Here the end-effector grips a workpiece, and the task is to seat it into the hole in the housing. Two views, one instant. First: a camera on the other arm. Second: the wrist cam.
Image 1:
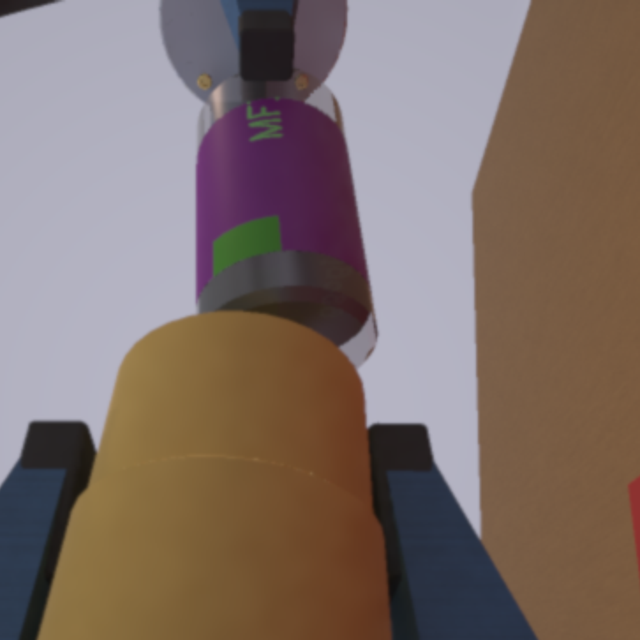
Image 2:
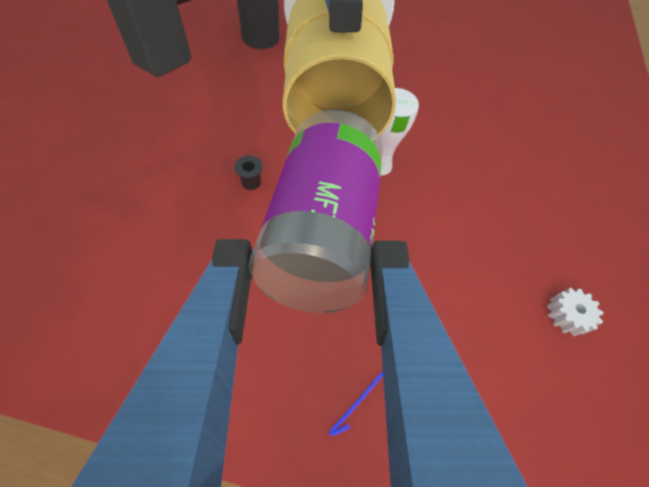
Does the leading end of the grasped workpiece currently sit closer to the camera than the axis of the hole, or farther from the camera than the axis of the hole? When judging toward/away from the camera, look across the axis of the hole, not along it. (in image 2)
Farther
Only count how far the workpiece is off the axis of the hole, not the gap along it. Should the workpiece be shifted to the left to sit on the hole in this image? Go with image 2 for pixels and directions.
No
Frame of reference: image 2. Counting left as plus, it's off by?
1 mm
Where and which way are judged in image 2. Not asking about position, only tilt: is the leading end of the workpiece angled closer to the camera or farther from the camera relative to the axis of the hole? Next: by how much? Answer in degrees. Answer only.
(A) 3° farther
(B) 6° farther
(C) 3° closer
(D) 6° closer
B
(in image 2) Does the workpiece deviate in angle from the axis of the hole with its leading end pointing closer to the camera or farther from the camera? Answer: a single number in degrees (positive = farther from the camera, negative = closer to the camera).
6
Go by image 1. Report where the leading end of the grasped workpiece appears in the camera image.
(287, 353)
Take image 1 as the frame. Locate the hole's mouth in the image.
(240, 402)
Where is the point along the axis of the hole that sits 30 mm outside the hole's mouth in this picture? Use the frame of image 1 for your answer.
(249, 298)
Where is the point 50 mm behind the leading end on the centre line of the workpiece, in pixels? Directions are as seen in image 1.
(273, 183)
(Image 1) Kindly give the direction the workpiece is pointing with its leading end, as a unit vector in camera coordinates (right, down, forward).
[0.04, 0.88, -0.48]
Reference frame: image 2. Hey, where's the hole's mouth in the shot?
(339, 109)
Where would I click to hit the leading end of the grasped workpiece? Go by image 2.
(338, 147)
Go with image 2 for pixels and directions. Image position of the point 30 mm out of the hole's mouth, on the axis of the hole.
(340, 160)
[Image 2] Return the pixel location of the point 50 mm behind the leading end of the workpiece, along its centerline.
(317, 237)
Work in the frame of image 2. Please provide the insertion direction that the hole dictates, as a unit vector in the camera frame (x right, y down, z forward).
[0.01, -0.85, 0.53]
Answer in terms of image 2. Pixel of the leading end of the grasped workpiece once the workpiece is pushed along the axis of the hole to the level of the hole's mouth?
(338, 126)
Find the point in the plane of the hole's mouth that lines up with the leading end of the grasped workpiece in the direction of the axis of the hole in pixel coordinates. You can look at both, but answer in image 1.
(285, 404)
